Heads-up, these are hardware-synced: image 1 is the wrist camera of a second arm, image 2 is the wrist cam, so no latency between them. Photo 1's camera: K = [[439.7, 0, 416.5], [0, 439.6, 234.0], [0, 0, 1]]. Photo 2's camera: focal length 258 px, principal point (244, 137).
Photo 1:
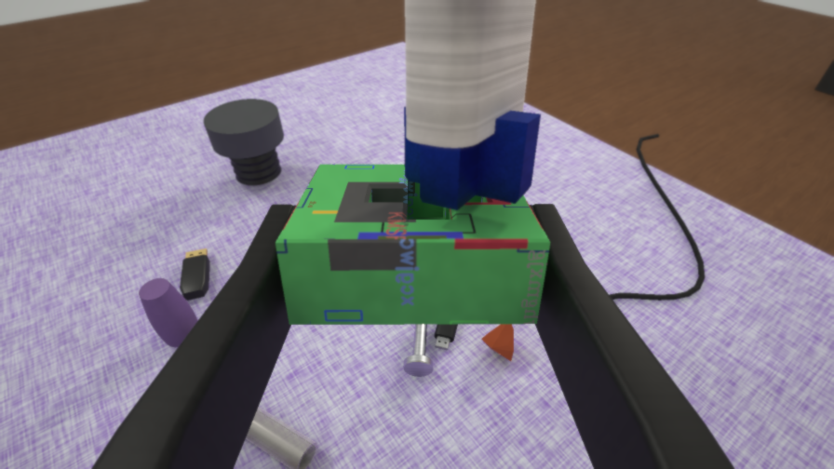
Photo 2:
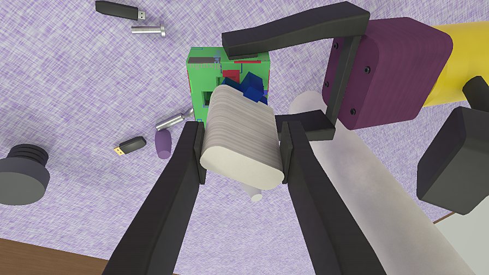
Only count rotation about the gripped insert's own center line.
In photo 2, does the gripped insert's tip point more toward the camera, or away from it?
Away
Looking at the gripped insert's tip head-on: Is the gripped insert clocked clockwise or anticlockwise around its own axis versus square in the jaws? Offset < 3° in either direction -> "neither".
Anticlockwise
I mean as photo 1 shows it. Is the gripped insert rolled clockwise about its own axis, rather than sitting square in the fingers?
Yes
